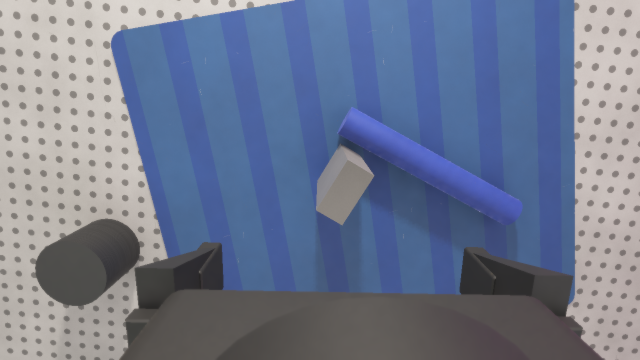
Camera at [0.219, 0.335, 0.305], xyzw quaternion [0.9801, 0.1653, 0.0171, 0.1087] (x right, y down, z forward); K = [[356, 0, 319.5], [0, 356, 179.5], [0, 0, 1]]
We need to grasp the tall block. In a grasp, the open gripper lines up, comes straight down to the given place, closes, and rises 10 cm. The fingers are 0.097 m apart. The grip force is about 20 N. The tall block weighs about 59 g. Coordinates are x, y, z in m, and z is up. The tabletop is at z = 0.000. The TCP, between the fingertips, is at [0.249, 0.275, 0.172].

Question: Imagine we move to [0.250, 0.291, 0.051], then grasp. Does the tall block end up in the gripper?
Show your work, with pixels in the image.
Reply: Open fingertips: [274, 171] and [407, 173]
Their height above the table: 0.051 m
Way in: clear.
The fingers overlap it by 0.035 m from their tips.
Width at the pads: 0.034 m
Once gripped, the pads press on it head-on.
Weight: about 59 g
Center of mass: [341, 178], 0.008 m horizontally from the middle of where it's gripped
The pads can hold that.
Answer: Yes

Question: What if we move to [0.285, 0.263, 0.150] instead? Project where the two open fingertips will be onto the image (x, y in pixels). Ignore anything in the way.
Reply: [300, 288] and [502, 292]

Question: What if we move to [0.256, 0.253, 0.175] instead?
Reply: [222, 320] and [457, 324]

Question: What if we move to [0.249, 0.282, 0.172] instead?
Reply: [227, 251] and [469, 255]

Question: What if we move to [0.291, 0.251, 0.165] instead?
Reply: [302, 332] and [518, 336]
